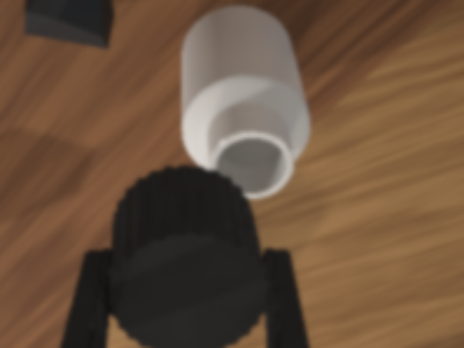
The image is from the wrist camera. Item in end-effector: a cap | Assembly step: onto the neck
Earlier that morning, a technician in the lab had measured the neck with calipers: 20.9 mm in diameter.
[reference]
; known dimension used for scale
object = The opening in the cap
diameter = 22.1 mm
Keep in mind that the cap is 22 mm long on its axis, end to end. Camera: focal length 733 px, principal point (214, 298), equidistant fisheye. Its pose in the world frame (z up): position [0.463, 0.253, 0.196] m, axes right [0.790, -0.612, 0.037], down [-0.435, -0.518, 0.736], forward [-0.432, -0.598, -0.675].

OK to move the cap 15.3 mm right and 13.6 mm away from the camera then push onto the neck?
Not yet. Tilt the cap's rear end 3 degrees left and 7 degrees away from the camera, pivoting on its leading end. Then make that move, and slide it straight on.
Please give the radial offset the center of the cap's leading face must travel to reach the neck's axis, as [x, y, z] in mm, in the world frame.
[4.9, -19.9, 0.0]
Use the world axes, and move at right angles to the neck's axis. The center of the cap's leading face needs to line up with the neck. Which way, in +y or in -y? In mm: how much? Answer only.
19.9 mm -y
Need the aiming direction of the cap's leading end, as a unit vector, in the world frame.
[-0.11, -0.07, -0.99]
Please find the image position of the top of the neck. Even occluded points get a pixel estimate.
(251, 166)
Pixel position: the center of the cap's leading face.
(183, 225)
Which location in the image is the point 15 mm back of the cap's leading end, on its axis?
(187, 274)
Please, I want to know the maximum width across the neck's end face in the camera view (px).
83
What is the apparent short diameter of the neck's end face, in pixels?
65
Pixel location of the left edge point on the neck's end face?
(209, 169)
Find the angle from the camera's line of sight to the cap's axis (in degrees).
35
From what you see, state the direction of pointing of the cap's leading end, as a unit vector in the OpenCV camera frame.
[-0.08, -0.65, 0.76]
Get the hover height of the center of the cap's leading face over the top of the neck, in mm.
35.0
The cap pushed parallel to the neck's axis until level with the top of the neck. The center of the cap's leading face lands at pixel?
(182, 124)
